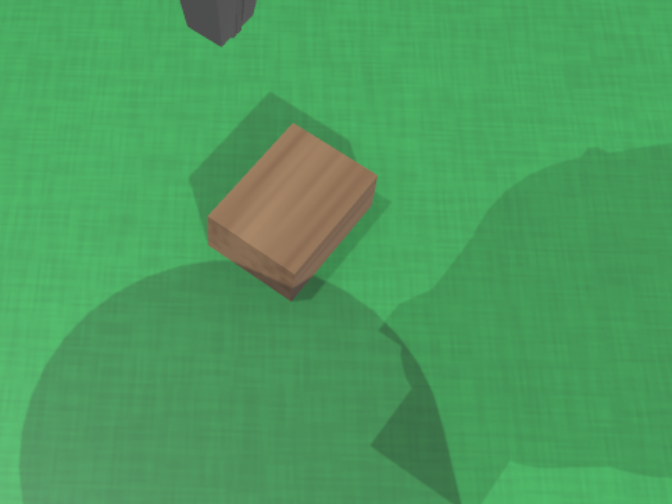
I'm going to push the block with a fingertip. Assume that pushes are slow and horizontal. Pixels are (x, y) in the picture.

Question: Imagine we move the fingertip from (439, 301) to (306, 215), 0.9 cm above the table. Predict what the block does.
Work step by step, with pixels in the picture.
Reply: In the picture, it goes mostly left.
The center of mass is at (292, 210). Projected to the push's height, it's at (292, 205).
The push's line passes through the center of mass.
Pushing left, through the center of mass, slides it with almost no turn.
Answer: It slides along with almost no turn.
